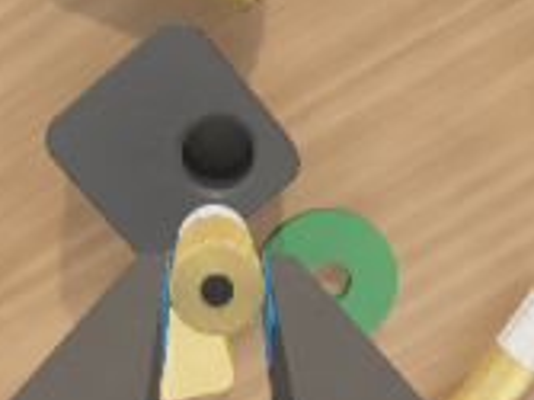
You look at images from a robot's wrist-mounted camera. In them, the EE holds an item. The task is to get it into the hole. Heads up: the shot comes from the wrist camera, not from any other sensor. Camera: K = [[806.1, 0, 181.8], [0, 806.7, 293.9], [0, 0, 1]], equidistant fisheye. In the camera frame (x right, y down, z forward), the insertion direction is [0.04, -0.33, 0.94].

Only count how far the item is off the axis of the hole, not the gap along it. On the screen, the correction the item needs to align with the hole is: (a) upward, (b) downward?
(a) upward
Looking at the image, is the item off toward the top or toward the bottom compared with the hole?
It's off toward the bottom of the image.
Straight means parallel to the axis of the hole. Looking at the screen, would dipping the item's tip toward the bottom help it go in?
No
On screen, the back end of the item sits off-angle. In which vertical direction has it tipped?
Up
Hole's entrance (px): (217, 155)
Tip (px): (214, 239)
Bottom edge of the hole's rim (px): (217, 191)
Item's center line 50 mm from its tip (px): (215, 271)
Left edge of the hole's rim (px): (181, 155)
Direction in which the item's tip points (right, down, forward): [0.03, -0.22, 0.98]
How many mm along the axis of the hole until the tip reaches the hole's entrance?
Unclear when looking along the axis: probably 0 to 8 mm. A side view would settle it.
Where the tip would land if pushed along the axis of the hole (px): (214, 238)
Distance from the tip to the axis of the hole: 25.2 mm
